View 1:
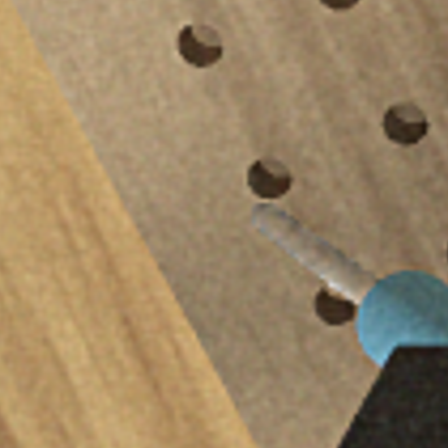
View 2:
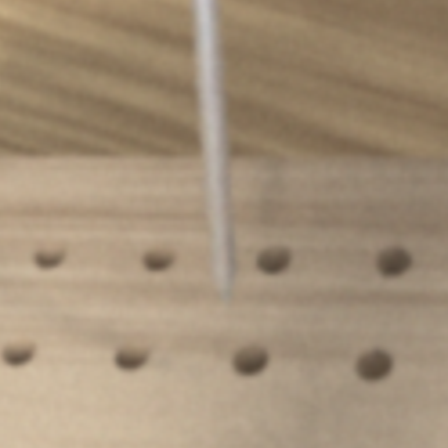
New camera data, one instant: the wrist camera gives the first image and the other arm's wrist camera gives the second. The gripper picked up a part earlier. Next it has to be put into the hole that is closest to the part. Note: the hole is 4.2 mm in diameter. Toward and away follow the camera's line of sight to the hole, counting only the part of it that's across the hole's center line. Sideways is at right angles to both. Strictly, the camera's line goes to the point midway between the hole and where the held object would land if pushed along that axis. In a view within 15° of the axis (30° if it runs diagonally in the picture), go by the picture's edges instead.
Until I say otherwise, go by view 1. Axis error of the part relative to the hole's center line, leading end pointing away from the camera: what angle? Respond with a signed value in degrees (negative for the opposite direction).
18
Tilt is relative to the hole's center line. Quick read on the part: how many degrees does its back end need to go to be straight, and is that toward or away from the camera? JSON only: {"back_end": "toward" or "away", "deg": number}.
{"back_end": "away", "deg": 18}
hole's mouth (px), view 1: [269, 178]
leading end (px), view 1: [253, 207]
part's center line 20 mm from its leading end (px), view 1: [321, 257]
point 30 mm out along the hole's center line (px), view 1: [213, 299]
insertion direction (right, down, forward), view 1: [0.00, -0.43, 0.90]
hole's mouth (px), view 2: [250, 360]
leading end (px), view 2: [226, 307]
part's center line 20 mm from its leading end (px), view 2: [214, 137]
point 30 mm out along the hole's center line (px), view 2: [182, 189]
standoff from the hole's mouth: 9.6 mm
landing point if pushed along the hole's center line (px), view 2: [246, 357]
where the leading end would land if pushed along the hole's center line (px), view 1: [269, 172]
